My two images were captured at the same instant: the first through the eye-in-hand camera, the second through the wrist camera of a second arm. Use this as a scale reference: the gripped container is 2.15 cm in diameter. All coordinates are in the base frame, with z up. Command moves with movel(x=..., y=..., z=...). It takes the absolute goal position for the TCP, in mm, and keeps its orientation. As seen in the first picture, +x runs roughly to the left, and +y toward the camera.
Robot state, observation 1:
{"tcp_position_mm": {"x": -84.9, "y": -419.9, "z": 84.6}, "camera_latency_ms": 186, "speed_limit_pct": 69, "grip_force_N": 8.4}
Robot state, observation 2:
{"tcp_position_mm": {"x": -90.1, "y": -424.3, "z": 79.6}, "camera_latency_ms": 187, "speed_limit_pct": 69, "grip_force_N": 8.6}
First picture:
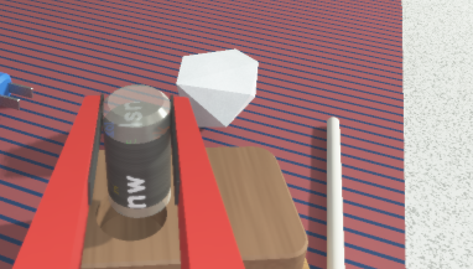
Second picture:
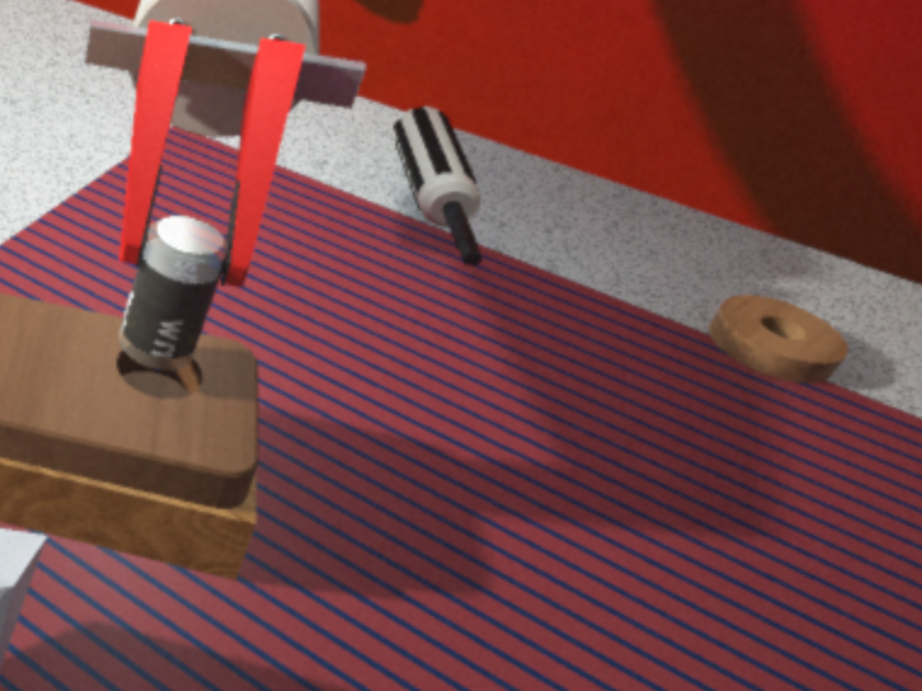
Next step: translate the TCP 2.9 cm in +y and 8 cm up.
movel(x=-90.1, y=-395.3, z=159.6)

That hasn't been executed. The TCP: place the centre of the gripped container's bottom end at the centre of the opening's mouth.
movel(x=-87.4, y=-424.4, z=72.7)

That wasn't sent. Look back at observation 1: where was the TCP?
{"x": -84.9, "y": -419.9, "z": 84.6}
